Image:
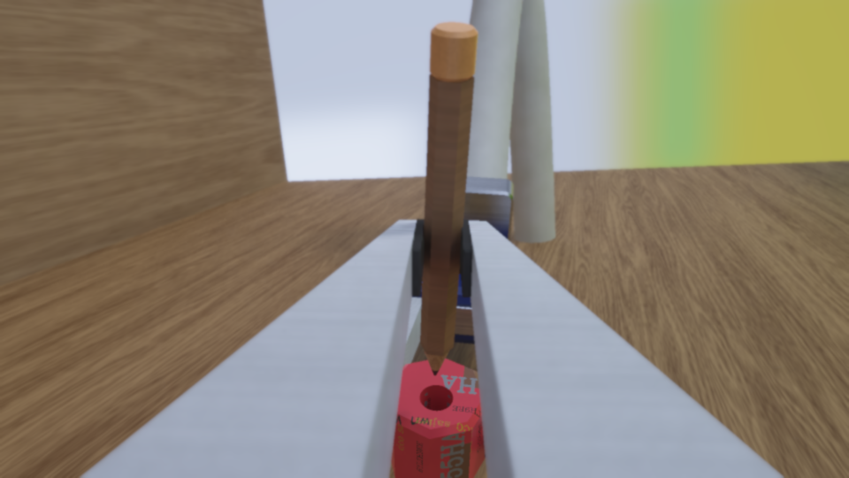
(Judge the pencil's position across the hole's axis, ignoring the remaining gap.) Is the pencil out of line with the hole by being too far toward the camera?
Yes
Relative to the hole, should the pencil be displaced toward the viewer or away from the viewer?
Away from the viewer
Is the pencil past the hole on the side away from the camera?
No
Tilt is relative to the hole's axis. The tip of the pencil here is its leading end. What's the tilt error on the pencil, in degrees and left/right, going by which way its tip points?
2° left
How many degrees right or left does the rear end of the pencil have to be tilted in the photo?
2° left.
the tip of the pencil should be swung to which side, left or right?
right
